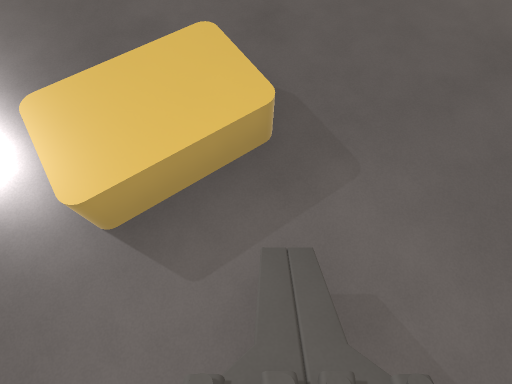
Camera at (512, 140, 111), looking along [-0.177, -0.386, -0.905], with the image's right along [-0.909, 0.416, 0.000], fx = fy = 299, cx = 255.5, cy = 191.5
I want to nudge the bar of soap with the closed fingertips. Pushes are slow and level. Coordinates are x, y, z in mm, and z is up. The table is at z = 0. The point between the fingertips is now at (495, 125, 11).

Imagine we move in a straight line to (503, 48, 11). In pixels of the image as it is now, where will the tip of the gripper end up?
(185, 105)

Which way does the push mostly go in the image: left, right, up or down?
up

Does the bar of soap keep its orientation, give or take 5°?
No.

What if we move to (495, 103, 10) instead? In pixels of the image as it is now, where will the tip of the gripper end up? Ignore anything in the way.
(257, 206)
